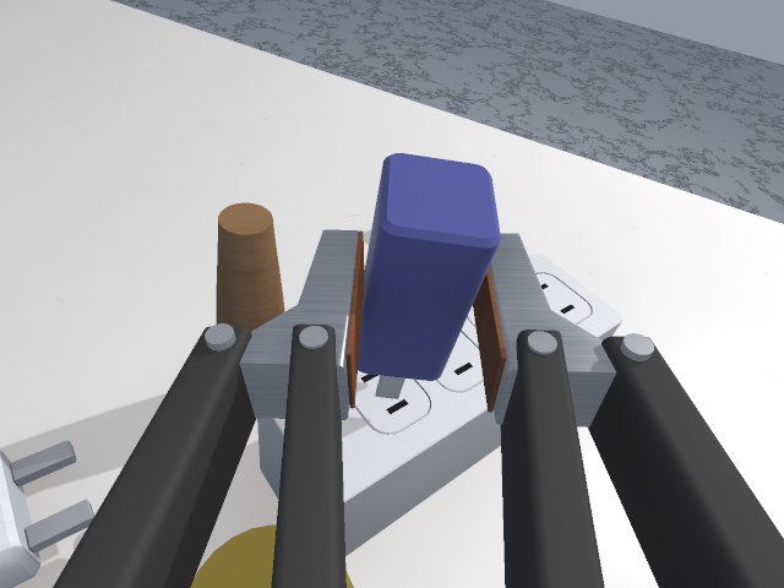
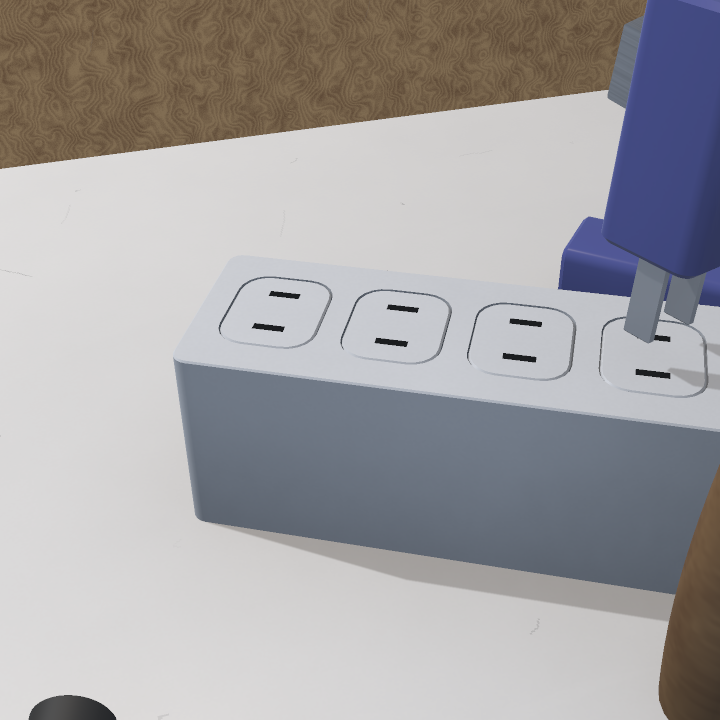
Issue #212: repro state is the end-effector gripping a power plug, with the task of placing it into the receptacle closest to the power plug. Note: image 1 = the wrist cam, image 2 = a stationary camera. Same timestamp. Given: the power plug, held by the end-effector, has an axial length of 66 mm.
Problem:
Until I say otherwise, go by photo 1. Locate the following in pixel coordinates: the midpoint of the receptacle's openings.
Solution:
[384, 390]
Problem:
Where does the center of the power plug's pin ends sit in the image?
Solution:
[387, 376]
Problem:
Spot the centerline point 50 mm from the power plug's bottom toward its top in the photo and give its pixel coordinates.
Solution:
[423, 253]
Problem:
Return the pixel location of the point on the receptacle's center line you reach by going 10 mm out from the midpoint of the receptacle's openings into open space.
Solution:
[389, 369]
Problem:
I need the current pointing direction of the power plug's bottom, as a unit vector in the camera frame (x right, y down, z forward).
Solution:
[-0.14, 0.63, 0.76]
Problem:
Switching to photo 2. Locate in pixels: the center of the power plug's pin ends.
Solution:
[658, 327]
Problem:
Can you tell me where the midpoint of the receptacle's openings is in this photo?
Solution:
[653, 355]
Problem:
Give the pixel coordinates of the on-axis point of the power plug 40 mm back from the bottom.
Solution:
[704, 137]
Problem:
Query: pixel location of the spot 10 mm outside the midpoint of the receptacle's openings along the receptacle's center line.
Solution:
[660, 314]
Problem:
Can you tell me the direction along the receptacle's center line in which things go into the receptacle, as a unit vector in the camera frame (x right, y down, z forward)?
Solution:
[0.01, 0.80, 0.60]
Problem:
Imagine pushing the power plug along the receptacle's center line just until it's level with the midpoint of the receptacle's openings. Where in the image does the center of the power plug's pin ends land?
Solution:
[653, 355]
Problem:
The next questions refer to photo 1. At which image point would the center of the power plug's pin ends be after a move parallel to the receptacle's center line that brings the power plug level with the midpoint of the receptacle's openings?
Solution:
[384, 390]
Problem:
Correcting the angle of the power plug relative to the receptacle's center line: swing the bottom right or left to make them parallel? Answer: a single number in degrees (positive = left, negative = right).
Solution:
-1.4
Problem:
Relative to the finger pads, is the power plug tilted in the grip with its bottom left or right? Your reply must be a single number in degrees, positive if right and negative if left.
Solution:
-8.1
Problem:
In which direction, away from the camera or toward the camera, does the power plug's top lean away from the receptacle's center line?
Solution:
Toward
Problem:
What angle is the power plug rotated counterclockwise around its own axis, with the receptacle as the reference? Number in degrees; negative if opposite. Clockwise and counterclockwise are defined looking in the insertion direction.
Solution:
-38.6
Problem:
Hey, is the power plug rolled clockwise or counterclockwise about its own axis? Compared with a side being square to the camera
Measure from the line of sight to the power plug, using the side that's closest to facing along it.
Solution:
Counterclockwise
